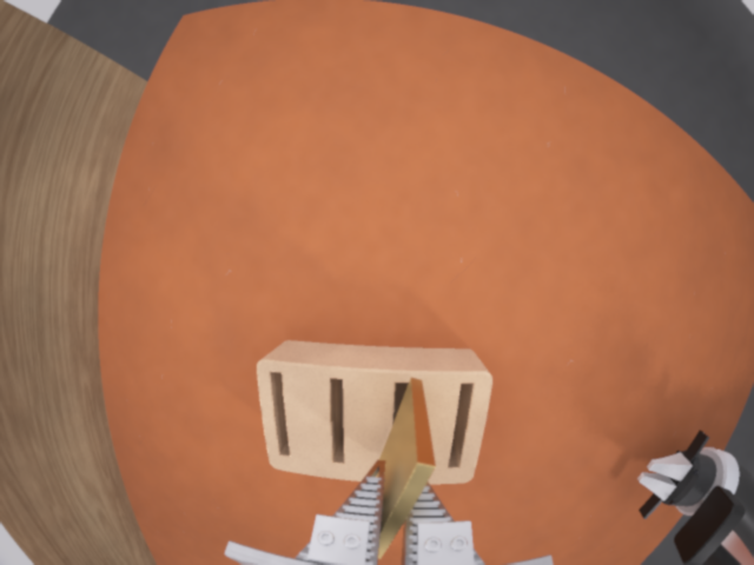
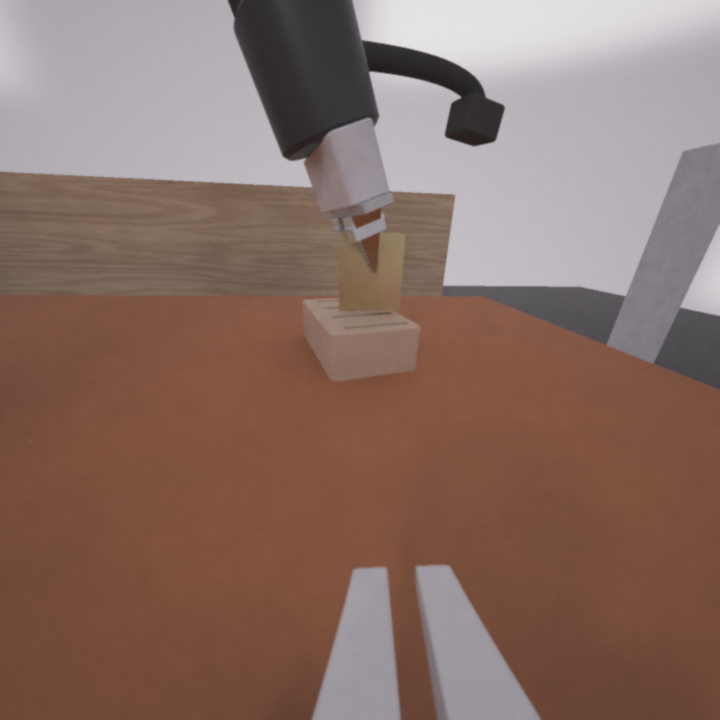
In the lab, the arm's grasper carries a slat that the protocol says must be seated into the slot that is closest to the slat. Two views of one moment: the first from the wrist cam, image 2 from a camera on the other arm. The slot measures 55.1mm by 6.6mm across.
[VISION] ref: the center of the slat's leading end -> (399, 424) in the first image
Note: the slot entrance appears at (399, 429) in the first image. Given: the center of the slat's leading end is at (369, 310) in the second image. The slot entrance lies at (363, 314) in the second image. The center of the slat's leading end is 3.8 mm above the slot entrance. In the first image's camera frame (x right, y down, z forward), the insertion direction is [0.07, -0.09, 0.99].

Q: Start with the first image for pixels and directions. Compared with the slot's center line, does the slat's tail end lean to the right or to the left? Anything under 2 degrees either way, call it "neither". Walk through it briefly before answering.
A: Leading end at (399, 424)
50 mm back along its center line: (397, 493)
If it were straight, that would be at (397, 493)
The difference has a component of 0.2 px to the left
At about 2.79 px/mm, that's 0.2 / 2.79 = 0.1 mm
Its tail end leans asin(0.1 / 50) = 0° that way
=> neither

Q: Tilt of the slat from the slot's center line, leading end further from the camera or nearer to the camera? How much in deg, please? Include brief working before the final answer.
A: Leading end at (399, 424)
50 mm back along its center line: (397, 493)
If it were straight, that would be at (397, 493)
The difference has a component of 0.0 px further from the camera
At about 1.79 px/mm, that's 0.0 / 1.79 = 0.0 mm
Its tail end leans asin(0.0 / 50) = 0° that way
=> 0 degrees

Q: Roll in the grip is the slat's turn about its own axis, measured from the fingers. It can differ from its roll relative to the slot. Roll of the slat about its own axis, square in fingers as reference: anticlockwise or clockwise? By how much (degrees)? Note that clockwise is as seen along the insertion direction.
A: clockwise, 15 degrees

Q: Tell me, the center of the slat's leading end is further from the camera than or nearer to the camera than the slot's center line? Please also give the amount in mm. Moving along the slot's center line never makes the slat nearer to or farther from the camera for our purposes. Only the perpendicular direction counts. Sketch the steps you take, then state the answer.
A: The first image: leading end at (399, 424), slot at (399, 429)
The second image: leading end at (369, 310), slot at (363, 314)
Let g be the gap along the axis, d the offset away from the first image's camera, and s the offset to the right in the first image
s ≈ -0.1 mm
In the first image it looks -2.8 mm out along the axis: 0.55 g + 0.83 d = -2.8
In the second image it looks 4.2 mm out along the axis: 0.97 g - 0.1 d - 0.23 s = 4.2
Solving: g = 3.7 mm, d = -5.8 mm
=> nearer, 5.8 mm

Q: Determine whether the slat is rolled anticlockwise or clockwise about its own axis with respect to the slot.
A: clockwise

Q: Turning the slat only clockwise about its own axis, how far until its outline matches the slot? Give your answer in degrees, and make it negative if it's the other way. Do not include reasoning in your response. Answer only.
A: -15
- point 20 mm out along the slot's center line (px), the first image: (398, 452)
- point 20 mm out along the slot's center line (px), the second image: (363, 292)
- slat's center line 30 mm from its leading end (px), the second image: (370, 275)
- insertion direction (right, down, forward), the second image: [-0.03, 0.91, 0.41]
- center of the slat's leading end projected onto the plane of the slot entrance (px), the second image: (368, 314)
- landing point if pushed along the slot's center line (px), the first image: (399, 420)
